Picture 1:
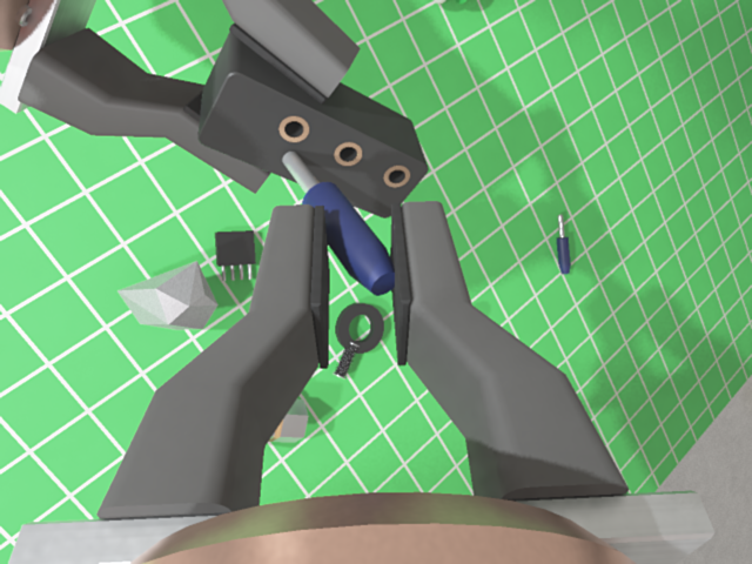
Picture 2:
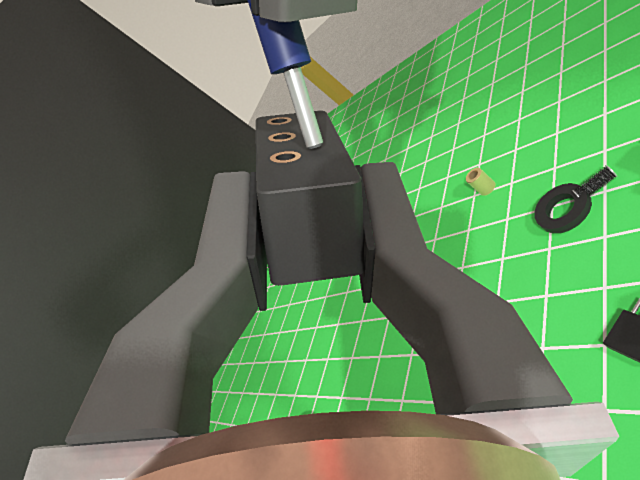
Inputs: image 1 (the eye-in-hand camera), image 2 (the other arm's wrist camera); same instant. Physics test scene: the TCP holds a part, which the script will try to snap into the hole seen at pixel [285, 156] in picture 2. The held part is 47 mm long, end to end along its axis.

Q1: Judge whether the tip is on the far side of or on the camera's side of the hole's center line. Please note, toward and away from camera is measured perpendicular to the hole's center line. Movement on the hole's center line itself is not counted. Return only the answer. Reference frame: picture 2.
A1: Far side

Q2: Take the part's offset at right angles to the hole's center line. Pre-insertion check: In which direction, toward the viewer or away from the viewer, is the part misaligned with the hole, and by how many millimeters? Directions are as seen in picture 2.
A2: Away from the viewer, 2.7 mm
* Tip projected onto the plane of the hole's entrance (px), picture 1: (289, 155)
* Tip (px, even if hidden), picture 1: (289, 157)

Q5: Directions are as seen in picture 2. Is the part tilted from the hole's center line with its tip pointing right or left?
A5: Right

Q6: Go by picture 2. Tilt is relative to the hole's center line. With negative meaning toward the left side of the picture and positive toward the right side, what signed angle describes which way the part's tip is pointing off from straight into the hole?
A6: +12°
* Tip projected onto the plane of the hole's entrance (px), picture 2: (315, 150)
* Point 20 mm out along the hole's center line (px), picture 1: (299, 182)
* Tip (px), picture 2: (315, 147)
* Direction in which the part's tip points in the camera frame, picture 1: [-0.49, -0.65, 0.58]
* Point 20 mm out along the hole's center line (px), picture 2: (274, 63)
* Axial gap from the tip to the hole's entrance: 0.6 mm
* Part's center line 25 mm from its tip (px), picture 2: (281, 35)
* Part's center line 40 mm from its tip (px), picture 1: (368, 261)
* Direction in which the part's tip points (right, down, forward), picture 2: [0.29, 0.93, 0.22]

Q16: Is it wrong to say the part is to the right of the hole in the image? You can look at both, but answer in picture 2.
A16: No
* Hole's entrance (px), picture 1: (294, 129)

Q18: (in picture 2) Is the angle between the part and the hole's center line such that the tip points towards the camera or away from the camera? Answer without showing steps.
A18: Towards

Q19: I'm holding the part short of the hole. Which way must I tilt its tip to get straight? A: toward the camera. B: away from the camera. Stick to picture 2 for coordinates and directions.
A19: B

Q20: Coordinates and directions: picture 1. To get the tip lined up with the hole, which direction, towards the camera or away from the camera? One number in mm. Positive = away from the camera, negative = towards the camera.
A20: -7.3

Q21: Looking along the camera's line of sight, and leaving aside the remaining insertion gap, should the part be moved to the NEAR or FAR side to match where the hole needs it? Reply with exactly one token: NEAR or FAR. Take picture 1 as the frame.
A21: NEAR

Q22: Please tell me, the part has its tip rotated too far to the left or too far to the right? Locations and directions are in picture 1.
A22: Too far to the left.

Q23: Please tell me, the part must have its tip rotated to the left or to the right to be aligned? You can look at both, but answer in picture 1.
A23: To the right.
